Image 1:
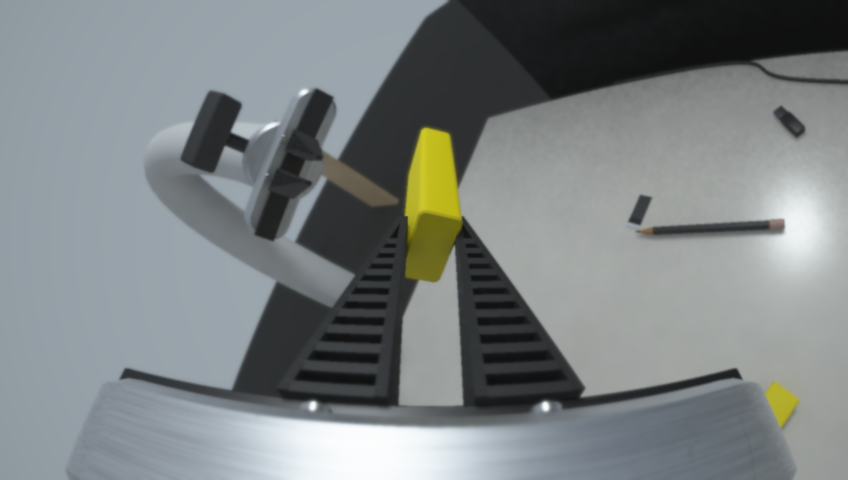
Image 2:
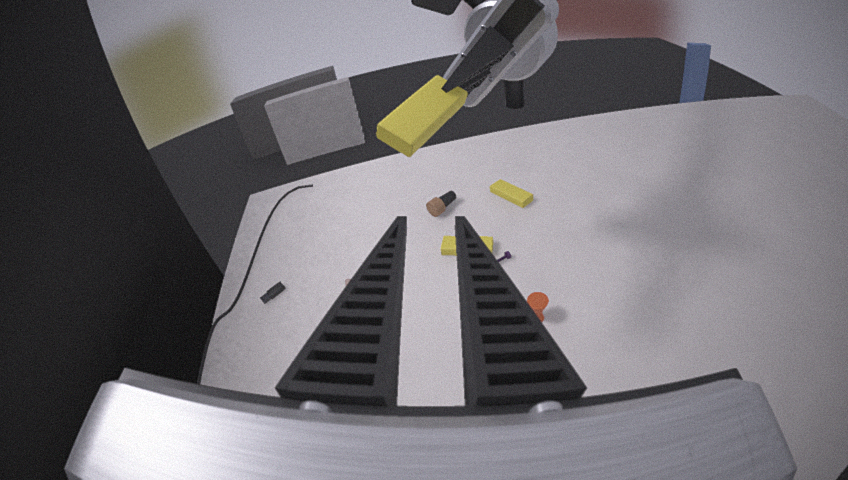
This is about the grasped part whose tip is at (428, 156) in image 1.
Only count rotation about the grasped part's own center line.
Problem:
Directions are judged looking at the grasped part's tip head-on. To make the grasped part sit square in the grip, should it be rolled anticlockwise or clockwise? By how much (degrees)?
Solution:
15° clockwise

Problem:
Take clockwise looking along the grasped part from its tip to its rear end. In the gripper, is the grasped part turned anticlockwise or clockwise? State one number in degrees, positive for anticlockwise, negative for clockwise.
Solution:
+15

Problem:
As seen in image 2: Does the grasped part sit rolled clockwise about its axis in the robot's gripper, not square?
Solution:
No

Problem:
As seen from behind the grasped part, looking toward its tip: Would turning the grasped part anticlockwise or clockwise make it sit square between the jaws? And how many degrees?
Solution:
15° anticlockwise
